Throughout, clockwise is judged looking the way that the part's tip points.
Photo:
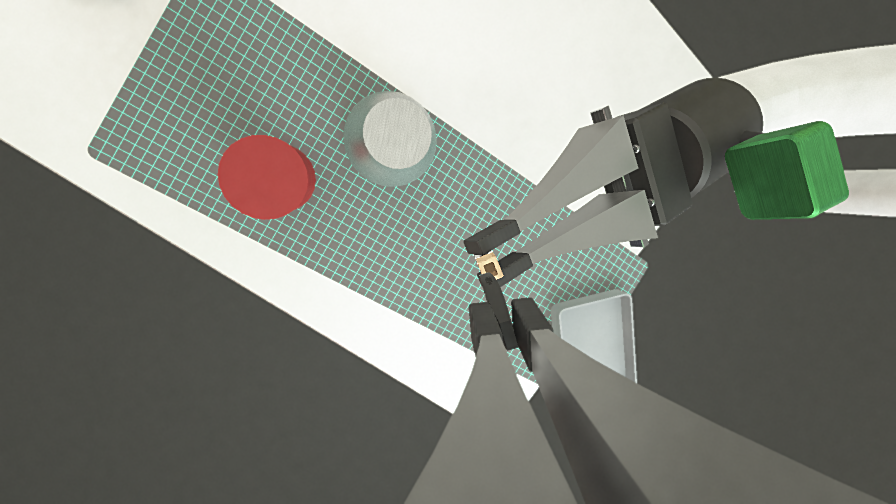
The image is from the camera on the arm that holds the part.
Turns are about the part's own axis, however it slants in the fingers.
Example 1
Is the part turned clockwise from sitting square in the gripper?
no
